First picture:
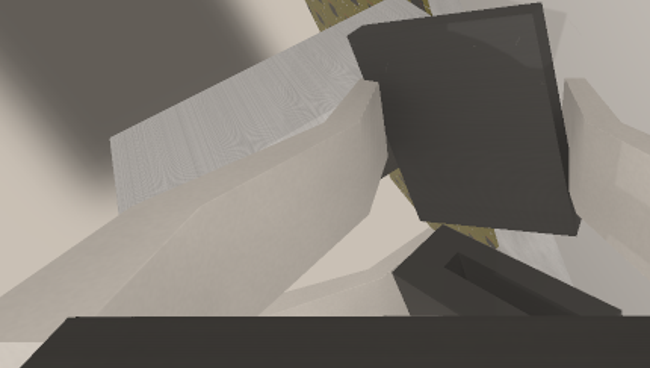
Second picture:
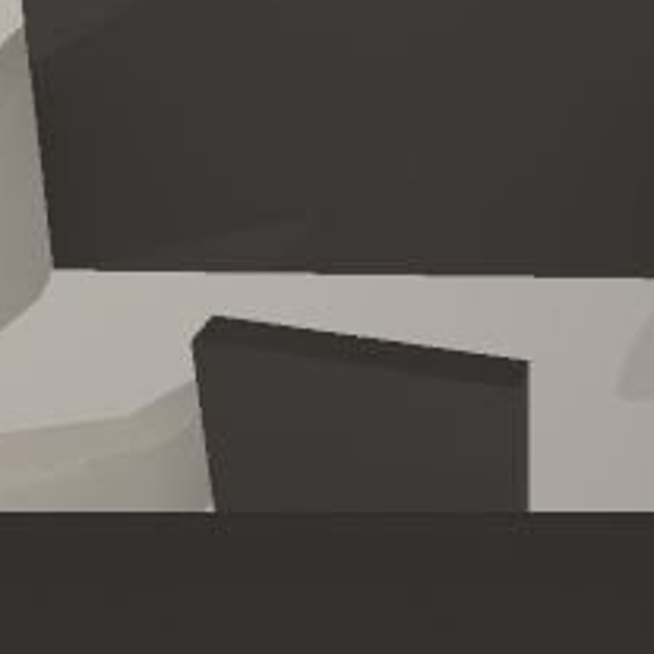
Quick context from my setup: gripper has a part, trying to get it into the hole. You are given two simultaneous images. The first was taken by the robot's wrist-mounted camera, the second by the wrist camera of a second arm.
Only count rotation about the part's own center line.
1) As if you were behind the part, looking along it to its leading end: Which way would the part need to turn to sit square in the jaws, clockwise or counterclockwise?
counterclockwise
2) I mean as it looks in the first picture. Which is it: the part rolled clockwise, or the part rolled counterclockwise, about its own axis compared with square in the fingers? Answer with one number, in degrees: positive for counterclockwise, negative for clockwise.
-23
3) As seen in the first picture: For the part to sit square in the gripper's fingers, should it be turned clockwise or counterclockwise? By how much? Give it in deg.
23° counterclockwise
